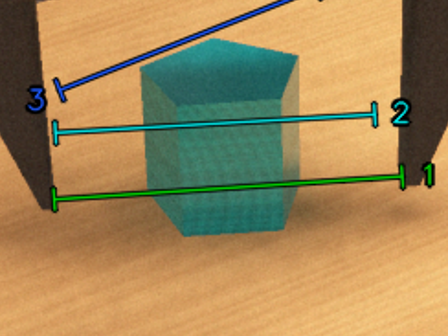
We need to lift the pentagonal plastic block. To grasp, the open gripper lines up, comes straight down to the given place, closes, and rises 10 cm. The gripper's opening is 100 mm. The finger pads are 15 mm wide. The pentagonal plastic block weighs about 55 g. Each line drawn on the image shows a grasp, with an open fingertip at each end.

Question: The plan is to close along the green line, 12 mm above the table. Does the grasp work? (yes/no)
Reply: yes
